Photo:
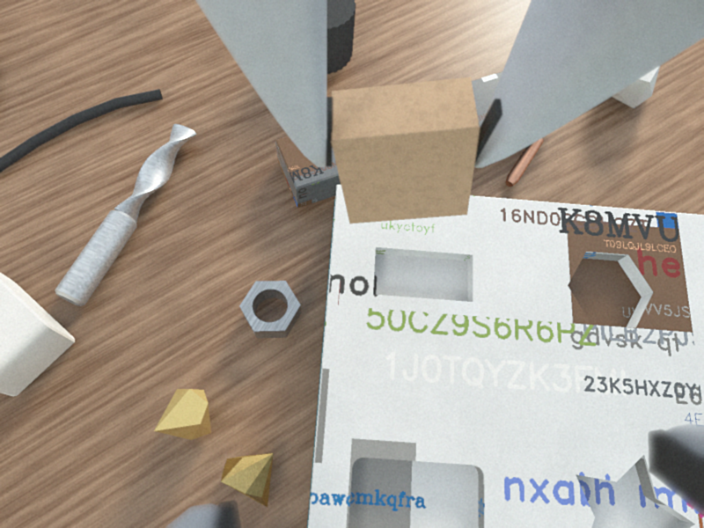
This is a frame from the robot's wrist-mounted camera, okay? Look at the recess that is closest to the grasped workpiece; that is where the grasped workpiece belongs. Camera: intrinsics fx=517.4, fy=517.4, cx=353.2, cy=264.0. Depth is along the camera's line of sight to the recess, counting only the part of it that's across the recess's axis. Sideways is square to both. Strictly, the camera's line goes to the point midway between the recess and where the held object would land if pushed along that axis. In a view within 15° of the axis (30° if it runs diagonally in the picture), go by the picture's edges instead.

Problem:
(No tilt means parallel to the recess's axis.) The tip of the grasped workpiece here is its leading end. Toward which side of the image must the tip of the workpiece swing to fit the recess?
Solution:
Left

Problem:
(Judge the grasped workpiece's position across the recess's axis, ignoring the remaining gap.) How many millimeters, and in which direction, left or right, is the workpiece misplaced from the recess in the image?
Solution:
15.7 mm, left

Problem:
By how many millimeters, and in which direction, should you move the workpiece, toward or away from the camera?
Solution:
7.7 mm toward the camera

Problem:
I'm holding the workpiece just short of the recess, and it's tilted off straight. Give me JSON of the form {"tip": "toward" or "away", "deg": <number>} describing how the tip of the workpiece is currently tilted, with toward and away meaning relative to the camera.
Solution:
{"tip": "toward", "deg": 6}

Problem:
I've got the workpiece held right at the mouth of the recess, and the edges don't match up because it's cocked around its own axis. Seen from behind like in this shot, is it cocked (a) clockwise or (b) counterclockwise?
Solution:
b
